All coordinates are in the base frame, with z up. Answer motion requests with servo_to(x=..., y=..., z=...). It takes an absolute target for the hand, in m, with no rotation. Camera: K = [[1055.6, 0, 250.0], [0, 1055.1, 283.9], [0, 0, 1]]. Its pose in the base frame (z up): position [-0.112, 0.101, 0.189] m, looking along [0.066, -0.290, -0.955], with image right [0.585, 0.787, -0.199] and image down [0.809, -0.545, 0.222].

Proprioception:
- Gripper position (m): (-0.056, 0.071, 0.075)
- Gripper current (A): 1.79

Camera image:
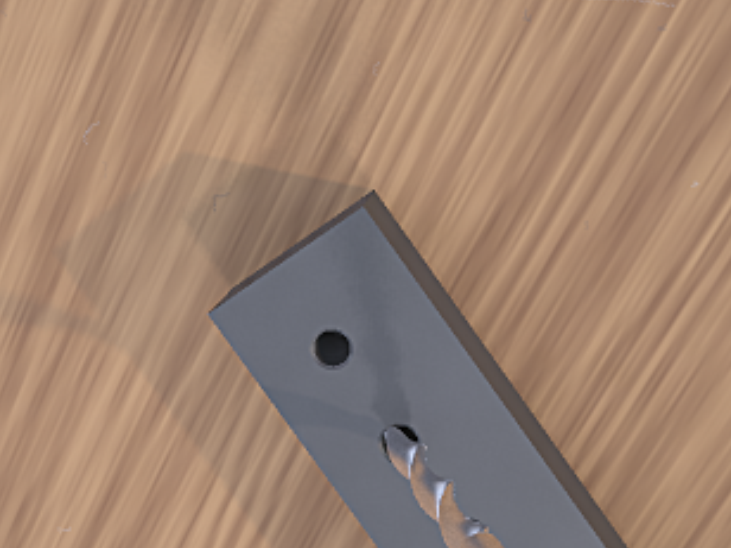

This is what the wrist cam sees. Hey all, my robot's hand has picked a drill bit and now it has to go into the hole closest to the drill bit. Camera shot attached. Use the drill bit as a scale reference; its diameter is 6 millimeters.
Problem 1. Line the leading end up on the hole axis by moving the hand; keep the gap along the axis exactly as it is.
servo_to(x=-0.055, y=0.070, z=0.075)
